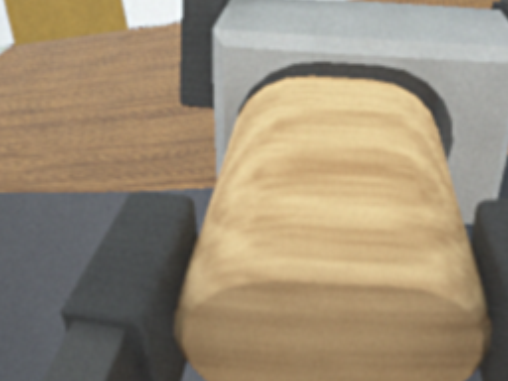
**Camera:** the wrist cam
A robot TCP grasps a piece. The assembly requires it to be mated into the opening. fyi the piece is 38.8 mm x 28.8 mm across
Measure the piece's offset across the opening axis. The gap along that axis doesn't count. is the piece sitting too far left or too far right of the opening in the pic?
too far left
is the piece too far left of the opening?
yes
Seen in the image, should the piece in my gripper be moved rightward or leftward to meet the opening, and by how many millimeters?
Rightward, 1.5 mm
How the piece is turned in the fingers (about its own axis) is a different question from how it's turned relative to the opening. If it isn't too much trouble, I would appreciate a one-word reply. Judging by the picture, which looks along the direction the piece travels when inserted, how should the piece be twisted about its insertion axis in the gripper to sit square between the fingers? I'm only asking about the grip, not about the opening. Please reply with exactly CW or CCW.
CCW
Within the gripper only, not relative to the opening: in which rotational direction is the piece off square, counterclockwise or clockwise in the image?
Clockwise
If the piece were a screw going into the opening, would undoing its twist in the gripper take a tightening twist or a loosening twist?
It would take a loosening twist of 2.8 degrees.
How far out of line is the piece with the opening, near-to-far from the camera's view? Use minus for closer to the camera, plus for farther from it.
-1.9 mm
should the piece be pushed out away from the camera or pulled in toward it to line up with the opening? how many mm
pushed out away from the camera, 1.9 mm
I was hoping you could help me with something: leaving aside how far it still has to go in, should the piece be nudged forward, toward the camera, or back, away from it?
back
